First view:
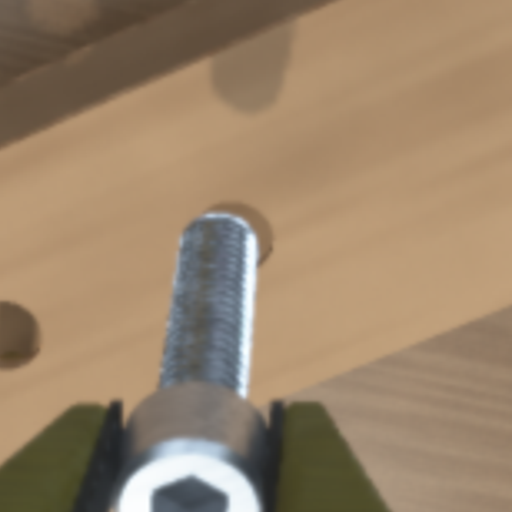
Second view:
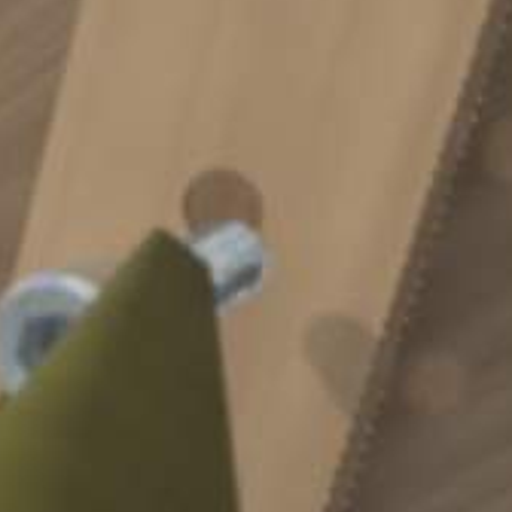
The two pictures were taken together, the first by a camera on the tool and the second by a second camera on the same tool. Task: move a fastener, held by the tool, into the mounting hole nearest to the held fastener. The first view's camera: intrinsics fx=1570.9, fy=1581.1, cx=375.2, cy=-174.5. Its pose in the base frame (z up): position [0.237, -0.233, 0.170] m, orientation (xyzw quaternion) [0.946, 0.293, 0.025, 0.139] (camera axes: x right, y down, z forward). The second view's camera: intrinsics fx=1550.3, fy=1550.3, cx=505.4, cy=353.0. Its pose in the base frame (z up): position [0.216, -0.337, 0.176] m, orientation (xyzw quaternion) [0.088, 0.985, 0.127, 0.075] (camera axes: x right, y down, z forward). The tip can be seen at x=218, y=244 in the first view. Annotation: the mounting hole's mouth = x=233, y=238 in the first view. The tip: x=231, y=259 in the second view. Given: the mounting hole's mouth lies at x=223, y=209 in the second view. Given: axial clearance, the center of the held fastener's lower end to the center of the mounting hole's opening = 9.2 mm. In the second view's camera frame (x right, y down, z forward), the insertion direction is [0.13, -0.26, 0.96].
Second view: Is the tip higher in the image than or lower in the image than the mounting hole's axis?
lower
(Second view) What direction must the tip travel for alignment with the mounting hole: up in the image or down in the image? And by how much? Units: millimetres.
3.2 mm up
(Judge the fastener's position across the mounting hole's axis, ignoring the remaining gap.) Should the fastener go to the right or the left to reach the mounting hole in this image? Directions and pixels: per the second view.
The left
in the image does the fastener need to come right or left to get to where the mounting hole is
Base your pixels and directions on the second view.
left
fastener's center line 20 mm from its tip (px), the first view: x=203, y=376
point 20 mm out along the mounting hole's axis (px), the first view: x=207, y=350
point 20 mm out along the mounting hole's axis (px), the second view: x=157, y=247
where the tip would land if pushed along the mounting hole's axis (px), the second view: x=257, y=241
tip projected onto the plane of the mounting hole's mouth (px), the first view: x=230, y=197
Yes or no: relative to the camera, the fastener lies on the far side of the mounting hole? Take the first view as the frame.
No
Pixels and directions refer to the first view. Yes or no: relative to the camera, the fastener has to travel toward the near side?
No
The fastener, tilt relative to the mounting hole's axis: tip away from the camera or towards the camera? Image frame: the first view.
towards
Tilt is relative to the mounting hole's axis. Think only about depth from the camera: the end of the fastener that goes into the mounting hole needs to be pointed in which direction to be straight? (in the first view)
Away from the camera
